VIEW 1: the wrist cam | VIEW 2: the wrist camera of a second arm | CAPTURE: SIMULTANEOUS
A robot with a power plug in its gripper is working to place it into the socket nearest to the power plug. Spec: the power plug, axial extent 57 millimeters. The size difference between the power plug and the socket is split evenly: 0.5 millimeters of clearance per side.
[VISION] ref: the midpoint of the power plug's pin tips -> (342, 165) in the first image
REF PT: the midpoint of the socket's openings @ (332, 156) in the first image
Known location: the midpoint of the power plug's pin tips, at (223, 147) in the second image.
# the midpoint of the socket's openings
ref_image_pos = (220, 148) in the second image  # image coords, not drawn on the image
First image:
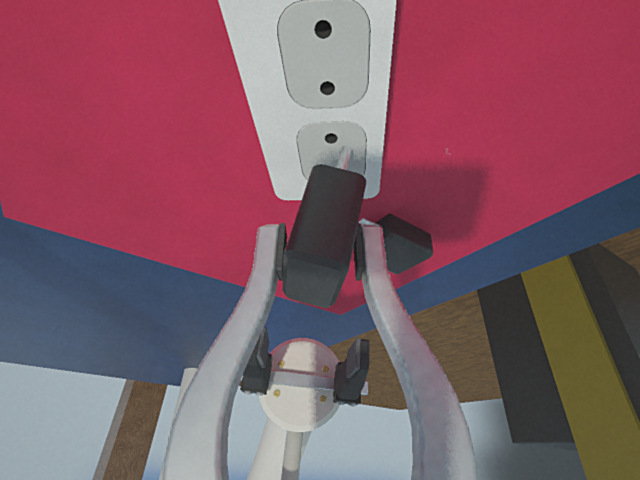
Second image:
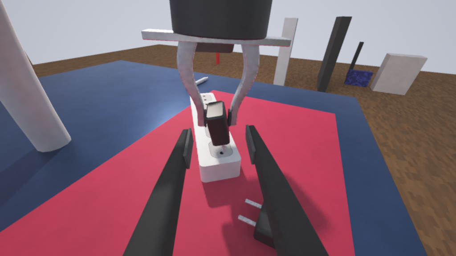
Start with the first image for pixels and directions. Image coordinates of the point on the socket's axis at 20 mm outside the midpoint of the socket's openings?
(331, 192)
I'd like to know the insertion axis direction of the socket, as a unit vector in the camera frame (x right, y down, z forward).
[0.04, -0.83, 0.55]
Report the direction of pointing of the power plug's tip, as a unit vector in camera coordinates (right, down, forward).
[0.22, -0.82, 0.52]
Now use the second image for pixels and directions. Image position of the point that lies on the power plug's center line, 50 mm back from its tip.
(216, 113)
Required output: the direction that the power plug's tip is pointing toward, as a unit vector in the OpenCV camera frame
[0.16, 0.80, 0.58]
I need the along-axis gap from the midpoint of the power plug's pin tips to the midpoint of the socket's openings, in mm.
3.0 mm
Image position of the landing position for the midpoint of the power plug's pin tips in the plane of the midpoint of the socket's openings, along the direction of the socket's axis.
(223, 148)
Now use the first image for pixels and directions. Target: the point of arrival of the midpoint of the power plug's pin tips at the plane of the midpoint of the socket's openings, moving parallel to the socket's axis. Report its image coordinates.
(342, 160)
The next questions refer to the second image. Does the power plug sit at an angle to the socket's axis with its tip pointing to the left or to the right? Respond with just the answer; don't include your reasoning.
Right
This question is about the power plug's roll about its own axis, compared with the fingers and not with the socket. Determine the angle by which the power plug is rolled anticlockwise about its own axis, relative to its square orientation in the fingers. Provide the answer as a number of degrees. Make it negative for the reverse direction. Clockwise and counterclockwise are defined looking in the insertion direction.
-6.4
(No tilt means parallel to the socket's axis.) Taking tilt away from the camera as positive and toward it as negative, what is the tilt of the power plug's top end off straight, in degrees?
-2.4°
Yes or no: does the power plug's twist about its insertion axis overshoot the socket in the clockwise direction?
Yes
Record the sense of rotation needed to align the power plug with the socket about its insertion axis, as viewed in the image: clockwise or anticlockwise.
anticlockwise
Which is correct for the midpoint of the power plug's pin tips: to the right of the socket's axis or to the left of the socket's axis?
Right
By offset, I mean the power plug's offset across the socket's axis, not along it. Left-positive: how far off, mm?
-4.6 mm
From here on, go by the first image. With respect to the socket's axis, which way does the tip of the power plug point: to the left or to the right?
Right
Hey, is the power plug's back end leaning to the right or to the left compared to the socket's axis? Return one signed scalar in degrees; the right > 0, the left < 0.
-10.5
